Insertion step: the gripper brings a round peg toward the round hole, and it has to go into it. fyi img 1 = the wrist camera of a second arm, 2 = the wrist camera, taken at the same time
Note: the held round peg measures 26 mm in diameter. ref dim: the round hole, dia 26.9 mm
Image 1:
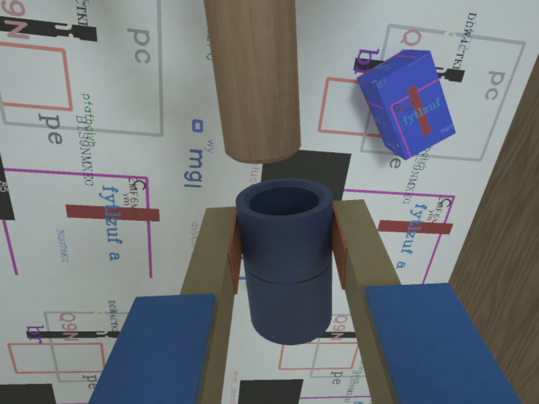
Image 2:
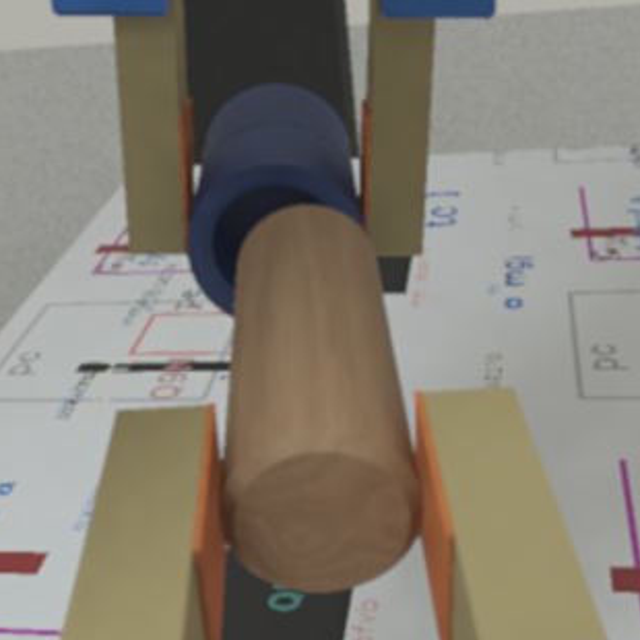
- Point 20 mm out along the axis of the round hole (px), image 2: (275, 292)
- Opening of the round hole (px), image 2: (276, 250)
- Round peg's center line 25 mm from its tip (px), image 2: (310, 328)
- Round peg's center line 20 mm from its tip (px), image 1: (258, 92)
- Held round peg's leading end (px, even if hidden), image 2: (307, 266)
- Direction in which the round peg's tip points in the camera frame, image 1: [0.08, 0.89, 0.44]
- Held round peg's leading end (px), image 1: (263, 152)
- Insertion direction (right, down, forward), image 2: [-0.02, -0.51, 0.86]

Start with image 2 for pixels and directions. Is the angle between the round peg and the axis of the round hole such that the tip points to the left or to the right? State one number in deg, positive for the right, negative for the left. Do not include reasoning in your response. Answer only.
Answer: -0.3

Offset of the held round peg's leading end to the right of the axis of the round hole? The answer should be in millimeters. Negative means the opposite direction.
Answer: +6.0

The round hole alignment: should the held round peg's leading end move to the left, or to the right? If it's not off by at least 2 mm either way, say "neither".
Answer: Left
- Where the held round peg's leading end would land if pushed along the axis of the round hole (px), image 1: (267, 203)
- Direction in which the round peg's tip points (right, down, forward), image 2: [-0.03, -0.50, 0.86]
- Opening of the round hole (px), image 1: (283, 196)
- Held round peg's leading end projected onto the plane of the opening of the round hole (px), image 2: (305, 226)

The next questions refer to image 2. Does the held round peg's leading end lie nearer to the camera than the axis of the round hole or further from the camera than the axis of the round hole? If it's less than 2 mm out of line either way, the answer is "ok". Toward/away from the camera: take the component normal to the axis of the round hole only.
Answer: Nearer

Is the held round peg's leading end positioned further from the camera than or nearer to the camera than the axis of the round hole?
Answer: Nearer
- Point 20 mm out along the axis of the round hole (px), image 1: (280, 145)
